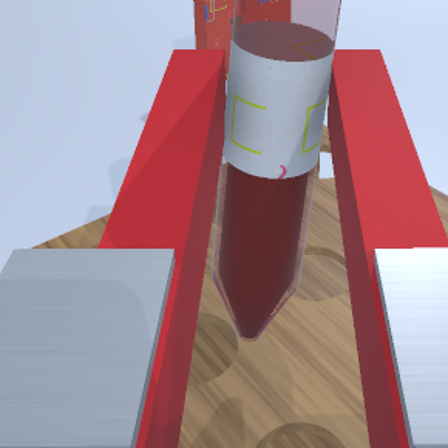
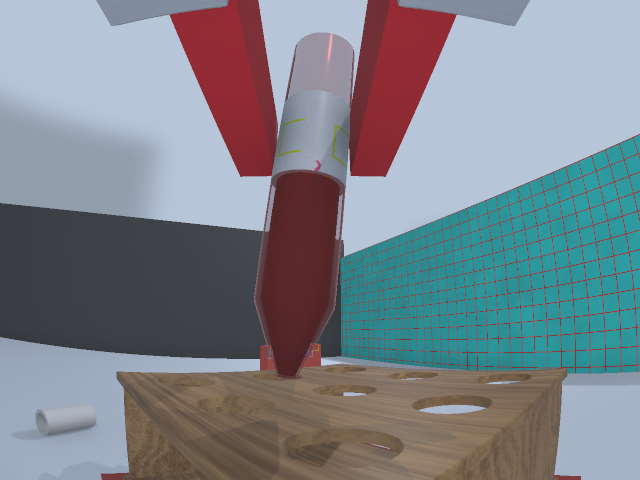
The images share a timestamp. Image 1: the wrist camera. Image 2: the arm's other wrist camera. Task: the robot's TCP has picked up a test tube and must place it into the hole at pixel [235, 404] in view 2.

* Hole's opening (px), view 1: (194, 346)
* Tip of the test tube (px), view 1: (248, 333)
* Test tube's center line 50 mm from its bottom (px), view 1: (265, 193)
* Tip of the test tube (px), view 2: (286, 376)
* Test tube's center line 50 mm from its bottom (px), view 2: (303, 223)
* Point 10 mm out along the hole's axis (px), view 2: (235, 376)
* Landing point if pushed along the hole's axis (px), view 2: (286, 411)
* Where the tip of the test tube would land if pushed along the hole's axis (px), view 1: (249, 361)

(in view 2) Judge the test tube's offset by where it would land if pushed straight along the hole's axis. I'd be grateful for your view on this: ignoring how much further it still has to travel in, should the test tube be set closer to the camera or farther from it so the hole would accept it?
farther

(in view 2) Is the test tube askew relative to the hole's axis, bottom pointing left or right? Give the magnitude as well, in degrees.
Left, 6°

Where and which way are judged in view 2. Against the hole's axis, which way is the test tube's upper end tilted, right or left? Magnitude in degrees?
Right, 6°

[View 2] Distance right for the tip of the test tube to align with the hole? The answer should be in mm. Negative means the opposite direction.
-16

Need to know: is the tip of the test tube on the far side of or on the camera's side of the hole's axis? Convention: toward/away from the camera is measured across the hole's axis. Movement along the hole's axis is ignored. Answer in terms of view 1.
Camera's side
